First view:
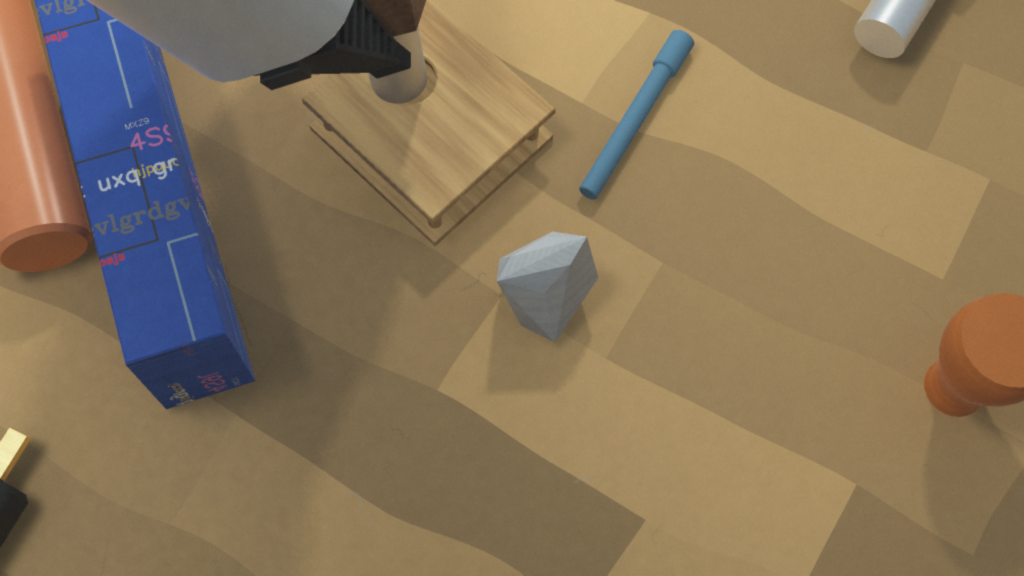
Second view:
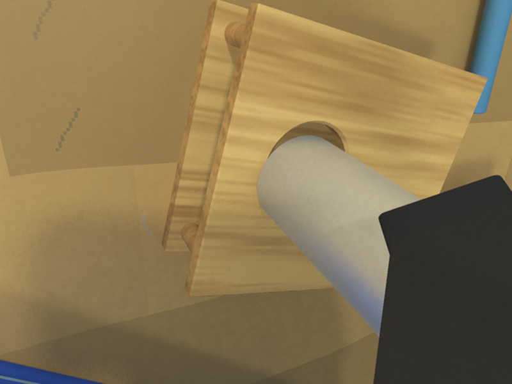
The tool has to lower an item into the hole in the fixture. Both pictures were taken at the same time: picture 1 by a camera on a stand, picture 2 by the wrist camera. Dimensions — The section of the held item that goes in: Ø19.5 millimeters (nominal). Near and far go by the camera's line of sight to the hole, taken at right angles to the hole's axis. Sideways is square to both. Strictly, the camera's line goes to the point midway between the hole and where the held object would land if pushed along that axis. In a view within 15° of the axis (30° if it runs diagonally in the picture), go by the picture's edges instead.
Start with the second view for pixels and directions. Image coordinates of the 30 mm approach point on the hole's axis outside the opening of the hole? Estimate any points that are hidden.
(412, 239)
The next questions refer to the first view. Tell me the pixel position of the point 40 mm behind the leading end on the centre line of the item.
(385, 16)
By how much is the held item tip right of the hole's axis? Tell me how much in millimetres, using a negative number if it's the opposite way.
-3
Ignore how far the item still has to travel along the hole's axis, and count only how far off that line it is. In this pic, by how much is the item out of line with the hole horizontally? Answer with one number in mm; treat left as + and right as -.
+3 mm
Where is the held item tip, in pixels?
(399, 78)
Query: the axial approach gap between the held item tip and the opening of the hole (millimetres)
1 mm
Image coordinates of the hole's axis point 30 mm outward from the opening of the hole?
(401, 31)
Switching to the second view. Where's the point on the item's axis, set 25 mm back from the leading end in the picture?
(375, 243)
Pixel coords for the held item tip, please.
(299, 179)
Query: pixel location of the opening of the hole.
(308, 169)
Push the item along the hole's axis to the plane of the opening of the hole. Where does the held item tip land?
(298, 178)
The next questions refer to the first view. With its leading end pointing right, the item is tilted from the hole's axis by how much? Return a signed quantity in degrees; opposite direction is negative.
2
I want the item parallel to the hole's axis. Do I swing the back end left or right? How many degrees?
Right, 2°
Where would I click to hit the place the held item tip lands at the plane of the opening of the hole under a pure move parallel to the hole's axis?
(399, 79)
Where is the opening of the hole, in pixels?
(407, 78)
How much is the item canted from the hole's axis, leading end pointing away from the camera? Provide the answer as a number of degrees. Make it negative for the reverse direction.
1
